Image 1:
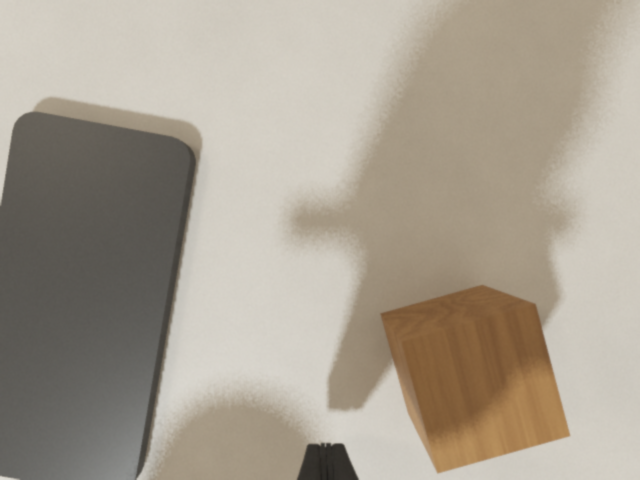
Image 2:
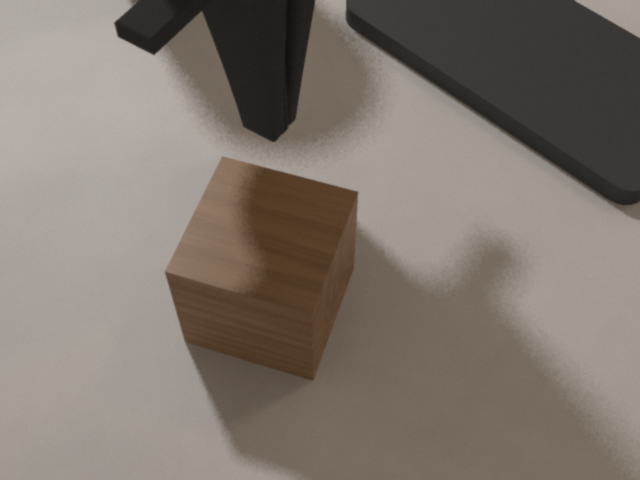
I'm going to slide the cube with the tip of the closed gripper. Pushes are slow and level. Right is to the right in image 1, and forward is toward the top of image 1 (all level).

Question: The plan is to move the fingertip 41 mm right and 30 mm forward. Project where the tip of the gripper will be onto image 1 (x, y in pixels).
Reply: (433, 383)

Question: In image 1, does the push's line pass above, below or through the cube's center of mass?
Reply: Through it

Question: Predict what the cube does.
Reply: It slides along with almost no turn.
